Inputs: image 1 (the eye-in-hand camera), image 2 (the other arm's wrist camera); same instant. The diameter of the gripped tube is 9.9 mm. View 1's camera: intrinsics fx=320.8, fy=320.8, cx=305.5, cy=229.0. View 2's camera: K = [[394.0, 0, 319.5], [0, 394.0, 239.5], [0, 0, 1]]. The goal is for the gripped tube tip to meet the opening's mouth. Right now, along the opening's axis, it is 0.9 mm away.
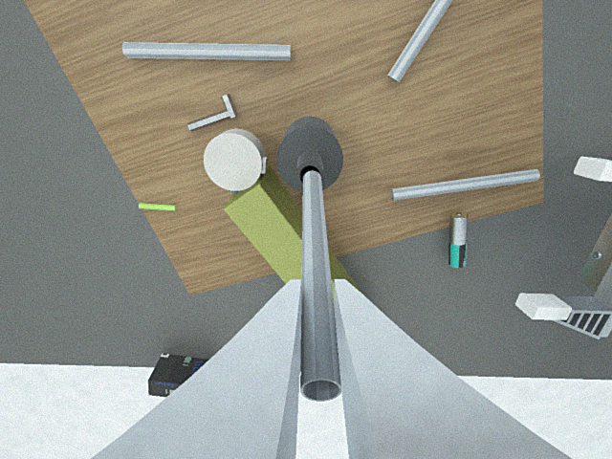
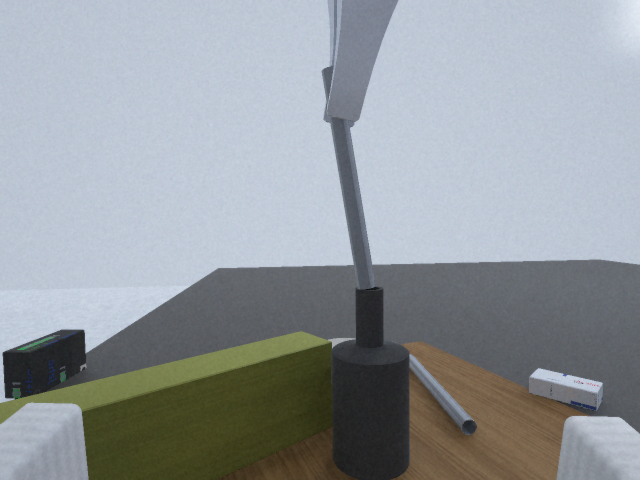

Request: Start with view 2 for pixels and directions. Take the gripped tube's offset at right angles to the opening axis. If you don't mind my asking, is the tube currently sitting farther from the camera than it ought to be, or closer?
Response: closer
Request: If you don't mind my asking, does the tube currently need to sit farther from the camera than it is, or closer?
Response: farther
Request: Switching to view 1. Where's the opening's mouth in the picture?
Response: (309, 175)
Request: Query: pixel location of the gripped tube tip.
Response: (312, 179)
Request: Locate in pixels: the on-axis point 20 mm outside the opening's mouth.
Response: (310, 186)
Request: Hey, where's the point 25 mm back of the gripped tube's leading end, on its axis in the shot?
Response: (313, 201)
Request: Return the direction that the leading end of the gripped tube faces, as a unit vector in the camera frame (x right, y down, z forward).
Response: [0.00, -0.56, 0.83]
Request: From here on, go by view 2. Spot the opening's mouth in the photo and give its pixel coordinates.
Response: (369, 288)
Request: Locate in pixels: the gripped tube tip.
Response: (366, 287)
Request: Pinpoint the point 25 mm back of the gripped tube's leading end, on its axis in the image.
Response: (359, 242)
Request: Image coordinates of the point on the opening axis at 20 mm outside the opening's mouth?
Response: (369, 252)
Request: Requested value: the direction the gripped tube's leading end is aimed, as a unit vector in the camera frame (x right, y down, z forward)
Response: [0.17, 0.98, 0.08]
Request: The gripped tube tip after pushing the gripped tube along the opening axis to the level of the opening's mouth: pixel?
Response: (366, 288)
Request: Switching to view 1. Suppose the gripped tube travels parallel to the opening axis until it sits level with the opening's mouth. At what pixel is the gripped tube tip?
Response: (312, 178)
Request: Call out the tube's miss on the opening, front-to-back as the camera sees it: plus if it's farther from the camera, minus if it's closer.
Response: +1.8 mm
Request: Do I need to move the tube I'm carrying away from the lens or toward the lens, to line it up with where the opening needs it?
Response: I need to move it toward the lens.
